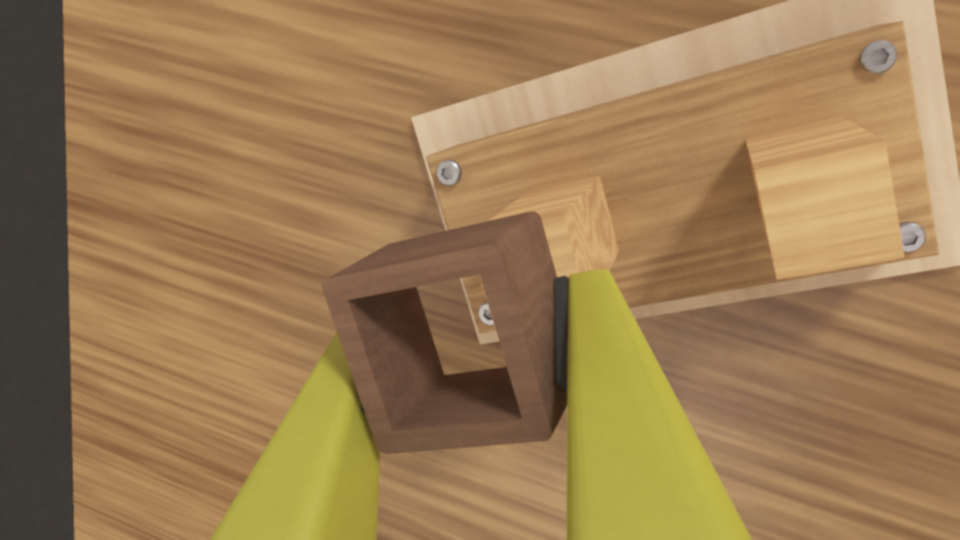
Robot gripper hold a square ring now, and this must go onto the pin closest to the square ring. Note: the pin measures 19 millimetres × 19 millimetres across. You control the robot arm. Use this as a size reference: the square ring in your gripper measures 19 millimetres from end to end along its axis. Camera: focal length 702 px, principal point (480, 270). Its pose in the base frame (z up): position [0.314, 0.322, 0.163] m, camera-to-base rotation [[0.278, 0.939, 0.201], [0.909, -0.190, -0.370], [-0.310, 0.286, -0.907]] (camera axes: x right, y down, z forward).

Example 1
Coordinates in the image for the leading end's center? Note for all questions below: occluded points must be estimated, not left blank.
(481, 309)

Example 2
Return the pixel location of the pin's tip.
(527, 273)

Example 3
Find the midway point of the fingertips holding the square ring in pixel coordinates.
(470, 301)

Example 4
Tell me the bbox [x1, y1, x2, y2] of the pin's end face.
[467, 214, 588, 328]

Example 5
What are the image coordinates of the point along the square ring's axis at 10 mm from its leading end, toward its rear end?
(458, 333)

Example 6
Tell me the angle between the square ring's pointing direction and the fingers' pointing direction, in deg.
41

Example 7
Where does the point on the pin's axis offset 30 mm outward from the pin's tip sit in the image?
(477, 332)

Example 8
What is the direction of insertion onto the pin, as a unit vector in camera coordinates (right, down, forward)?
[0.31, -0.29, 0.91]

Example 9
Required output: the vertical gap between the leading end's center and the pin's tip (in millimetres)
23.3

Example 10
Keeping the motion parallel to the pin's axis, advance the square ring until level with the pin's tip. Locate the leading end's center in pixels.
(519, 267)

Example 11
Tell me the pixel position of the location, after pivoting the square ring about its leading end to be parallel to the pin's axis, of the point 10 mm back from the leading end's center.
(460, 332)

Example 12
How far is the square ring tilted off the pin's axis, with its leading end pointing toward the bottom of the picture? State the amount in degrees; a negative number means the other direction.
-1

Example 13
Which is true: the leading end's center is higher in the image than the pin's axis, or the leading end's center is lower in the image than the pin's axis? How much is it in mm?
1.0 mm higher

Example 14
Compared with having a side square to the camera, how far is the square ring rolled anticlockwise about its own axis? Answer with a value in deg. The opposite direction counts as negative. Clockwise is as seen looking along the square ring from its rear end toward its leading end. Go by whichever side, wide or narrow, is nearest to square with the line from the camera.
-32

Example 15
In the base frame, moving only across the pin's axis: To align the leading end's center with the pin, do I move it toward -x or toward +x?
+x

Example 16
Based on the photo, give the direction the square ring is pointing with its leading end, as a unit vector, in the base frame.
[0.00, 0.04, -1.00]

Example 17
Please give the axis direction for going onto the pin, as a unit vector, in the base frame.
[0.00, 0.00, -1.00]

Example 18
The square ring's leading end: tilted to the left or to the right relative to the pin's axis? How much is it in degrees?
2° right

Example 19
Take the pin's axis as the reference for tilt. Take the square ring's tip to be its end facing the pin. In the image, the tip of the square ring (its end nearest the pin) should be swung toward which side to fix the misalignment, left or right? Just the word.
left
